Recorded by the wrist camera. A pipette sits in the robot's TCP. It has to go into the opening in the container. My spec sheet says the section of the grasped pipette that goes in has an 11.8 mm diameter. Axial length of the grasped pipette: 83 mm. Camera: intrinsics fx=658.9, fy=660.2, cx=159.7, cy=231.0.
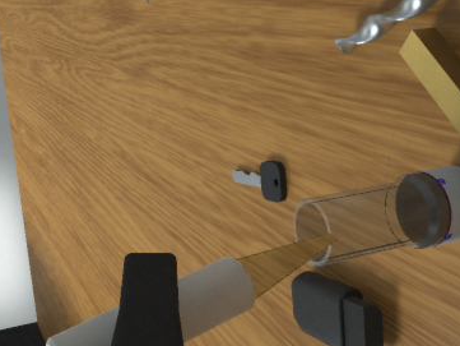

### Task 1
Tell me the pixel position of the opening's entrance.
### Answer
x=311, y=232
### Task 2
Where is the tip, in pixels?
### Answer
x=335, y=236
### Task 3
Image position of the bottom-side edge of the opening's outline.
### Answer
x=317, y=261
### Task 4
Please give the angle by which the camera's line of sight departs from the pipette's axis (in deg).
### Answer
55 degrees
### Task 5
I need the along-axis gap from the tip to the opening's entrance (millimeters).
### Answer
0 mm
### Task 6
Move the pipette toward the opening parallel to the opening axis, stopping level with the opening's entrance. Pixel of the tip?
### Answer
x=336, y=235
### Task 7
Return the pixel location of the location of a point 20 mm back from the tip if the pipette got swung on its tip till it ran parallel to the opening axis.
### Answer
x=270, y=249
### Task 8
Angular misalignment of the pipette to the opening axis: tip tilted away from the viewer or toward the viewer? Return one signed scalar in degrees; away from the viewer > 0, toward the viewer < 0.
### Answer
3
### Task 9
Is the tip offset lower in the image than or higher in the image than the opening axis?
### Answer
lower
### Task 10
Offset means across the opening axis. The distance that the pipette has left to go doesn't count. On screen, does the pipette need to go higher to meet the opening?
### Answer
Yes
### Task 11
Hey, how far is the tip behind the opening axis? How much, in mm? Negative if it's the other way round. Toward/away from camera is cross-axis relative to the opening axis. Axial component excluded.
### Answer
-12
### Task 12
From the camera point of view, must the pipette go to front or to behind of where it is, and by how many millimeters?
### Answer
To behind, 12 mm
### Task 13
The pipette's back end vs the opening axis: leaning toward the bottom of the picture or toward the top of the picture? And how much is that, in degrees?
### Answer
down, 12 degrees
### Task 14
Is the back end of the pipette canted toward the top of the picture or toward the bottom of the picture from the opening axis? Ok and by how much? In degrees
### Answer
down, 12 degrees
